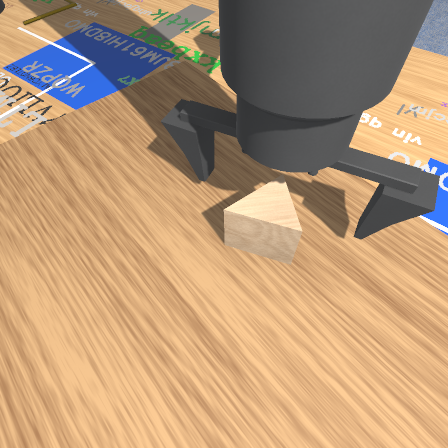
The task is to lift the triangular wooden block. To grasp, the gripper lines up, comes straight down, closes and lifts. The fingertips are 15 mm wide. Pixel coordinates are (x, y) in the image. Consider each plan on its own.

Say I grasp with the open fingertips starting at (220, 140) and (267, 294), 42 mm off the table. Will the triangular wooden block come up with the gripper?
No.

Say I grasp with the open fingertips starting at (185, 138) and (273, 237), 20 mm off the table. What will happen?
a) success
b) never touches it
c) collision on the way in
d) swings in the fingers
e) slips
c

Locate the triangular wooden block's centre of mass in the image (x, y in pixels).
(266, 223)

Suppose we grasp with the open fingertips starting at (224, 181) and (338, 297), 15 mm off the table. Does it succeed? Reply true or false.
true

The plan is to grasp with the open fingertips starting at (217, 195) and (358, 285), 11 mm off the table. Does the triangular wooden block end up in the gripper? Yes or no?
Yes

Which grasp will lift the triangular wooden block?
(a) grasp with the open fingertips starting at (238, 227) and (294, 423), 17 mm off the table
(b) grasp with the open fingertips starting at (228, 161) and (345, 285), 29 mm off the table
(b)
